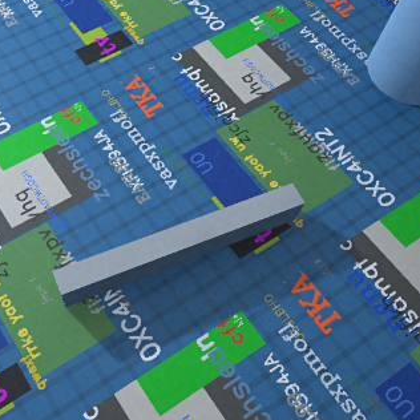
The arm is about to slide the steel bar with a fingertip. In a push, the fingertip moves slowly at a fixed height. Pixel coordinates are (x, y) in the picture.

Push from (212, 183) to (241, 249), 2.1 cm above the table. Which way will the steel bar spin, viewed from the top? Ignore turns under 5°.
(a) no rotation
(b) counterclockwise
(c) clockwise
c
